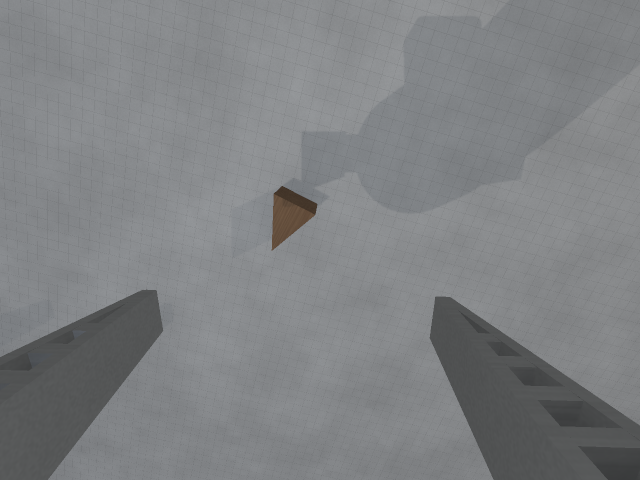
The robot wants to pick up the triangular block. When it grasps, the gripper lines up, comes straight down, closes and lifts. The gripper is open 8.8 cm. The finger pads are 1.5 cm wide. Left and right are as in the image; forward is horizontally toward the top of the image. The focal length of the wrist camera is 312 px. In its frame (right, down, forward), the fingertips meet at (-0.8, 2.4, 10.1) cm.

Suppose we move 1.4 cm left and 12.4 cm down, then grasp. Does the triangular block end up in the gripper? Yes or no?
Yes

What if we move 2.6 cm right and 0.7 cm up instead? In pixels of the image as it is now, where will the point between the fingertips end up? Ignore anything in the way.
(377, 327)
